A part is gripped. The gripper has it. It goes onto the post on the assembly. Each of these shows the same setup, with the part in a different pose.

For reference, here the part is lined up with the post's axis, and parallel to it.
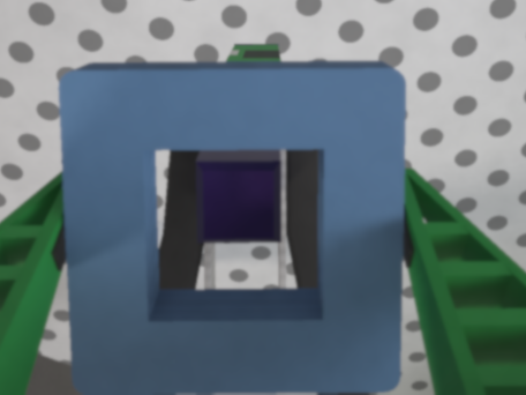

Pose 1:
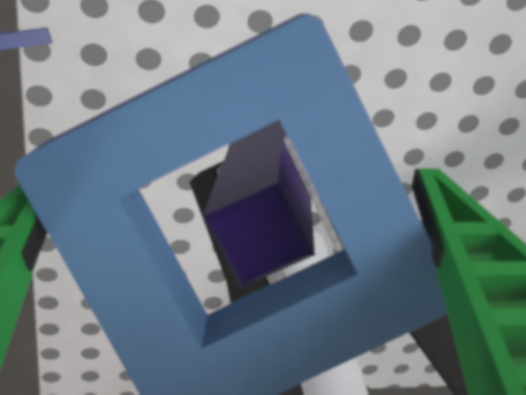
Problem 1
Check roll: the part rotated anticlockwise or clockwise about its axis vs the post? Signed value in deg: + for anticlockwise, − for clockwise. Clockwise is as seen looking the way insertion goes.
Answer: 0
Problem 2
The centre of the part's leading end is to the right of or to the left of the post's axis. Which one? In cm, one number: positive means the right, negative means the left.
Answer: -0.34
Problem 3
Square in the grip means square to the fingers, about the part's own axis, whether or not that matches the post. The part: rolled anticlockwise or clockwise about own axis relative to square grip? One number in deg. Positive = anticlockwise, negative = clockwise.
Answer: +26
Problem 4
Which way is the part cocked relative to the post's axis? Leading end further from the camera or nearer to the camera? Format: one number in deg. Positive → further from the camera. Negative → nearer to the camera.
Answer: +2
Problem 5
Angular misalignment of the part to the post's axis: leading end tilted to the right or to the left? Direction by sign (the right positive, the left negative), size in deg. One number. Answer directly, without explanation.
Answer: -3
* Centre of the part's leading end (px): (242, 212)
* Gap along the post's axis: 0.24 cm

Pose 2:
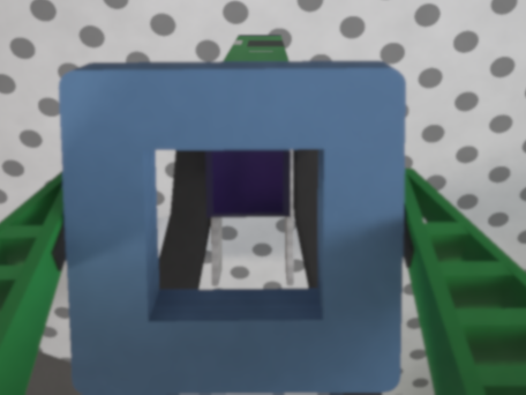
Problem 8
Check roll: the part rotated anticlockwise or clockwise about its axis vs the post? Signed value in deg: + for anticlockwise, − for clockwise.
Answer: 0
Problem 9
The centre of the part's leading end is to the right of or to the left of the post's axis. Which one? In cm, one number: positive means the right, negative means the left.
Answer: -0.11
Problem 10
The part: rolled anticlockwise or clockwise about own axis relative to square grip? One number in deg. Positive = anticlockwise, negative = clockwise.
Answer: 0
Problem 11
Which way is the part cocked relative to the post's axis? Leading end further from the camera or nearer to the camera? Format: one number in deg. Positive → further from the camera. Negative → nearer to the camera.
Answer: 0
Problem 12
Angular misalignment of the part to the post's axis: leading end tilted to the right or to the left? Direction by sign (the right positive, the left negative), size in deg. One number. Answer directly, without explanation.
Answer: 0
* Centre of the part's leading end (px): (237, 212)
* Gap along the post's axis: 0.34 cm

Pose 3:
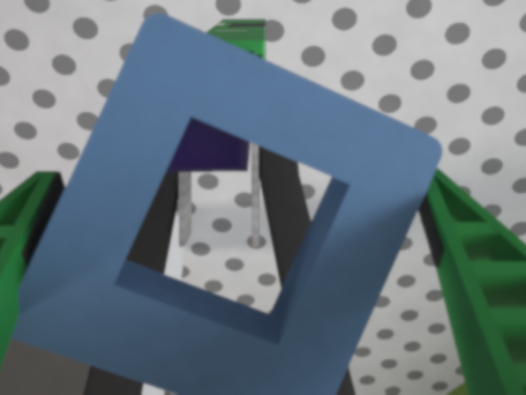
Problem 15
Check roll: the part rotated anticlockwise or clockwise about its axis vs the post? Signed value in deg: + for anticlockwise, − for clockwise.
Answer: -26
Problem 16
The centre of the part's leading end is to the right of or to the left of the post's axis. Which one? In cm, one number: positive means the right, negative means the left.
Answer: +0.75
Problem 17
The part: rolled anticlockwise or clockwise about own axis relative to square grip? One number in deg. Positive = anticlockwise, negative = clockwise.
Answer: -25
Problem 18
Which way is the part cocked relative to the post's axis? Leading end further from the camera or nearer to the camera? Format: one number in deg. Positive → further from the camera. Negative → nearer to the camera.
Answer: +6
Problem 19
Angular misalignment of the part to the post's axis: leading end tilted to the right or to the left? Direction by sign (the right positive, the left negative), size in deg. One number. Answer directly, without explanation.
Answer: -7
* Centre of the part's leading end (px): (231, 212)
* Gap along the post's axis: 0.73 cm

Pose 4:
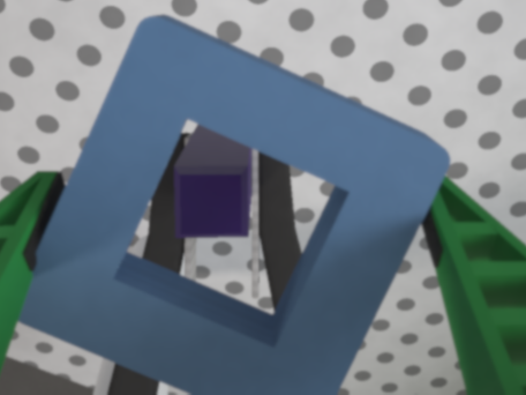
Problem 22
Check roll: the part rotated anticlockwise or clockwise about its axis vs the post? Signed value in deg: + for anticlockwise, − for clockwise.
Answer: -25
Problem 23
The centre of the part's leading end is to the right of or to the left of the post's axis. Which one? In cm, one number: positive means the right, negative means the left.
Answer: +0.42
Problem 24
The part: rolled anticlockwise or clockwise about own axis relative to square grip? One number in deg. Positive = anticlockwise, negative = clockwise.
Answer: -25
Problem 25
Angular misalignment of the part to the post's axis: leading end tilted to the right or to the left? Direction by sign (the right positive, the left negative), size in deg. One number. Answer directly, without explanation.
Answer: -1
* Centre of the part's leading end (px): (233, 212)
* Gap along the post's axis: 1.62 cm
